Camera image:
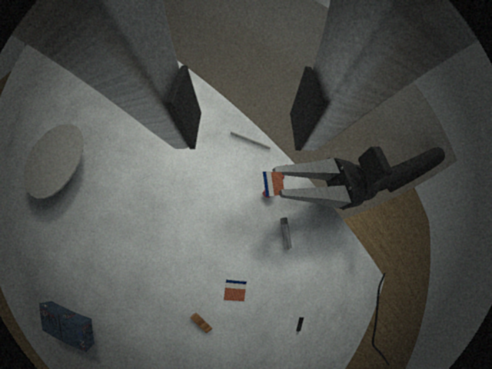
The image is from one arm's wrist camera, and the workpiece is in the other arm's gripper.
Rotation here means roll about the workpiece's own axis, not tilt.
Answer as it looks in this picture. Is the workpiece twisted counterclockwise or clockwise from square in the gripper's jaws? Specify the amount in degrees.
Clockwise, 15°

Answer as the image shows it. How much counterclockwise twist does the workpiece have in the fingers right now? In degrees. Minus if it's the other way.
-15

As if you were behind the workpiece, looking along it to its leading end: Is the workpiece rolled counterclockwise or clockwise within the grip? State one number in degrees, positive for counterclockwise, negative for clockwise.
15

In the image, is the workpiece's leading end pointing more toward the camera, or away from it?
Toward
